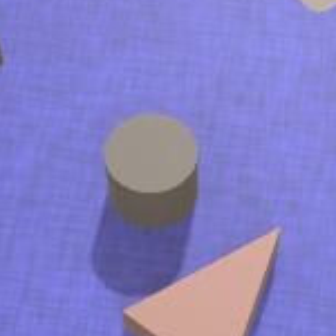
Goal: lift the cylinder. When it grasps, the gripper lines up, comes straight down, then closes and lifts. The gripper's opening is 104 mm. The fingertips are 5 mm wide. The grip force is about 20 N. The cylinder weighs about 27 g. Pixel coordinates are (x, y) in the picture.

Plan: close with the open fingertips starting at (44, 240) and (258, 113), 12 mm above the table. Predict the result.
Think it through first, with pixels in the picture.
Way in: clear.
The fingers overlap it by 16 mm from their tips.
Width at the pads: 36 mm
Once gripped, the pads press on it head-on.
Weight: about 27 g
Center of mass: (152, 171), 1 mm horizontally from the middle of where it's gripped
The pads can hold that.
Answer: It's held firmly, and lifts cleanly.
